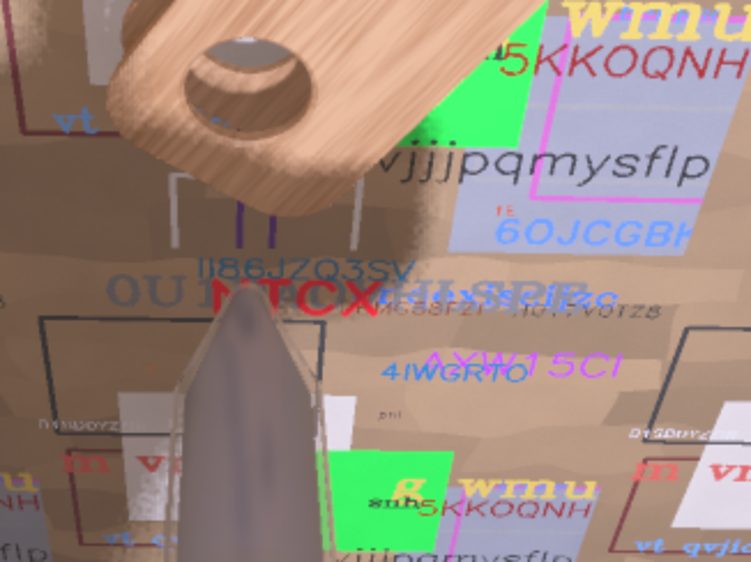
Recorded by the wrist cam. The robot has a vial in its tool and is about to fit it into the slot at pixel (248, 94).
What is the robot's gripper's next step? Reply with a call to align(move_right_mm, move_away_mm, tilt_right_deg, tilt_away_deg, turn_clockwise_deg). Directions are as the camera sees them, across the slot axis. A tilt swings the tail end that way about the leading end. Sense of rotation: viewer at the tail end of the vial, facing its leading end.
align(-0.5, -18.4, -1, 0, 0)
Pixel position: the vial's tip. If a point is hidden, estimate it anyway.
(246, 294)
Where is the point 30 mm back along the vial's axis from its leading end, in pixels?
(249, 475)
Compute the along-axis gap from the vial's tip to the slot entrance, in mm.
26 mm
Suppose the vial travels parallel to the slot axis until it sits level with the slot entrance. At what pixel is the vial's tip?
(249, 177)
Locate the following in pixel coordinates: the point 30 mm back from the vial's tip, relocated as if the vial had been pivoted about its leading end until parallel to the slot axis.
(242, 475)
